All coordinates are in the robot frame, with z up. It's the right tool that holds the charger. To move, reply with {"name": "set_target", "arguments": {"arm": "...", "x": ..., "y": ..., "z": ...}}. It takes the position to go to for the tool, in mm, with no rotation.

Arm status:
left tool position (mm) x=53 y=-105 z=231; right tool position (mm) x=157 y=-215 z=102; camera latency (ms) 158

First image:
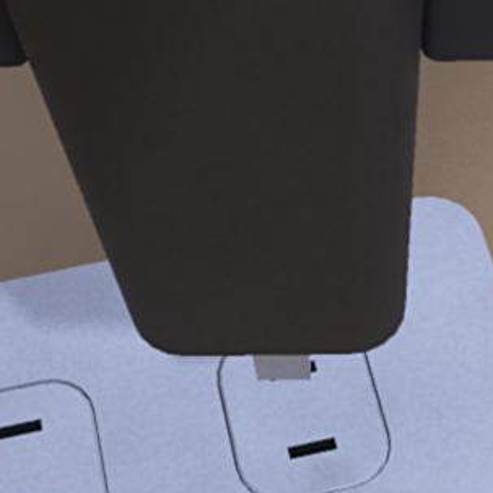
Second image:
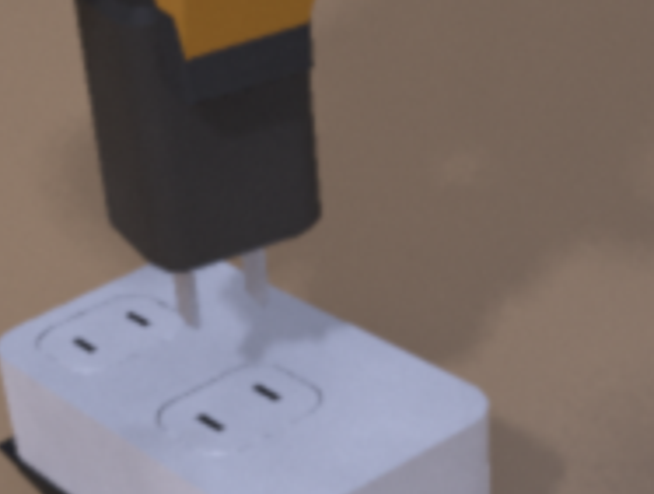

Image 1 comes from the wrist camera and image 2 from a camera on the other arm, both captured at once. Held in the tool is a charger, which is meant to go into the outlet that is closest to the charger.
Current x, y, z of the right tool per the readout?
x=157 y=-215 z=102
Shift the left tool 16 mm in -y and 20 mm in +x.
{"name": "set_target", "arguments": {"arm": "left", "x": 73, "y": -121, "z": 231}}
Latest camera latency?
158 ms
